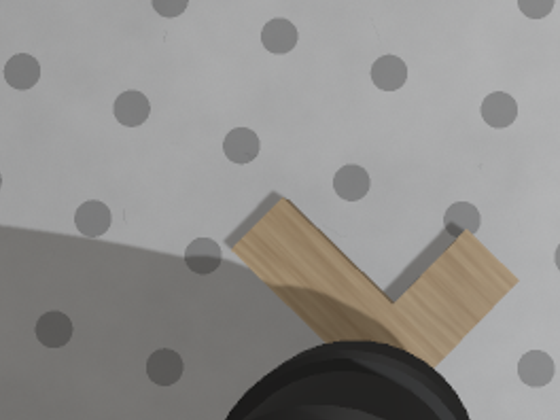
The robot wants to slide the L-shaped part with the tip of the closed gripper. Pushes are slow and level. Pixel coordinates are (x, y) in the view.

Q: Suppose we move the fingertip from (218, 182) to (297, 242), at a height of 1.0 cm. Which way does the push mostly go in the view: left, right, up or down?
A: right

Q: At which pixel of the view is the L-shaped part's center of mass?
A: (376, 298)

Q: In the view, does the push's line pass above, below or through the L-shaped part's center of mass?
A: Through it

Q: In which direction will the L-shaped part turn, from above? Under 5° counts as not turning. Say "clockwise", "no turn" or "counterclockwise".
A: no turn
